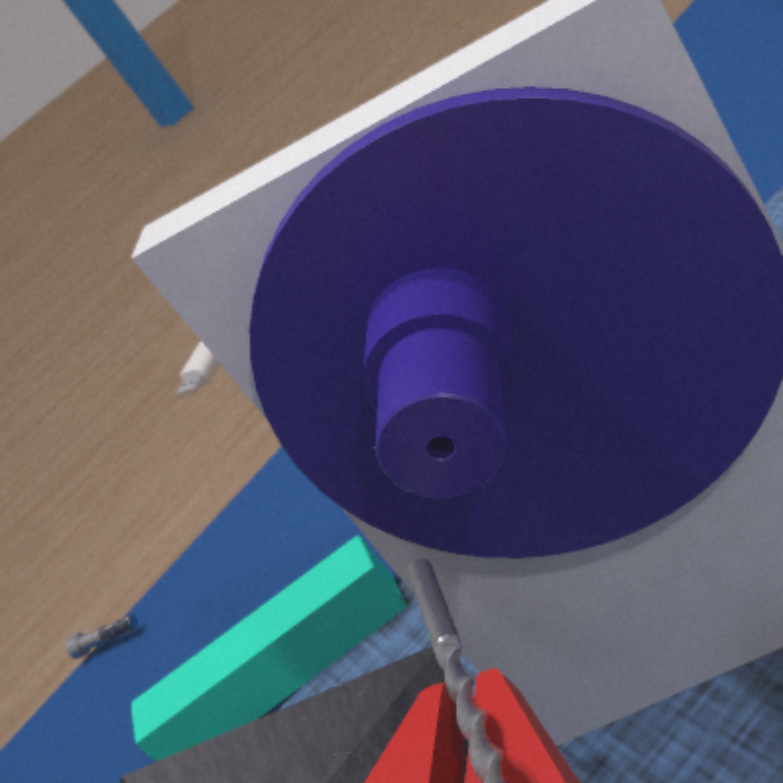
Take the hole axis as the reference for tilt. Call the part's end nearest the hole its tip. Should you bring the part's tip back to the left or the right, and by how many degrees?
The right, 7°

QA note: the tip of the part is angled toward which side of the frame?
Left

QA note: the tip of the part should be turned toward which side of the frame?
Right

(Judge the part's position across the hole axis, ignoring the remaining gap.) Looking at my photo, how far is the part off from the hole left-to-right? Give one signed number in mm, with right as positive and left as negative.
-3 mm

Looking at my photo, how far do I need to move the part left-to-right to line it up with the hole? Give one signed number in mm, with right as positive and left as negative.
+3 mm

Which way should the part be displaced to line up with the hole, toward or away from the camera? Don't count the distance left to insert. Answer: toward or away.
toward

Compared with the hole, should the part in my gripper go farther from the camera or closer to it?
It should go closer to the camera.

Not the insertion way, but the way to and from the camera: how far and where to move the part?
17 mm closer to the camera

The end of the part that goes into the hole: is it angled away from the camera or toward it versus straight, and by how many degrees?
Away from the camera, 23°

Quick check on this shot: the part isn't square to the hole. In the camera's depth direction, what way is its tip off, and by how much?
Away from the camera, 23°

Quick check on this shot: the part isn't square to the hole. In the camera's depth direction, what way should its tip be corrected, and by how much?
Toward the camera, 23°
